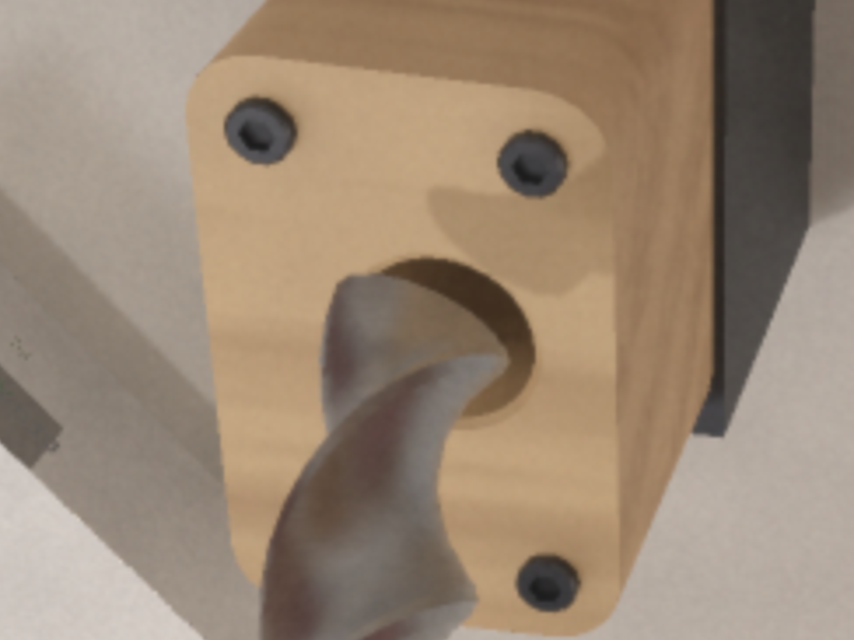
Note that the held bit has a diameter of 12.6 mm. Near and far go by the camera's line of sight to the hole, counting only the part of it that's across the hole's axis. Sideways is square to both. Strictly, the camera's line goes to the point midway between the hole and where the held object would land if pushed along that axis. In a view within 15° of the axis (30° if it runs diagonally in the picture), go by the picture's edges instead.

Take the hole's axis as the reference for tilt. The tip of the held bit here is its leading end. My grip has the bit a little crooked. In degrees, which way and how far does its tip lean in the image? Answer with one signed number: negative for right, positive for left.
9°

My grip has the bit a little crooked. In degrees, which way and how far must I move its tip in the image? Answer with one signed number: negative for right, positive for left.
-9°

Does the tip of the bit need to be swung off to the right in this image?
Yes.

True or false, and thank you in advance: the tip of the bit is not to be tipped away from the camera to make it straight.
True

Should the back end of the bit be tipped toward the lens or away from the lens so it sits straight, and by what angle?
Away from the lens, 7°

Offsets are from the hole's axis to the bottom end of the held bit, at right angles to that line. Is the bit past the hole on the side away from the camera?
No

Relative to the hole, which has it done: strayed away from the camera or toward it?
toward
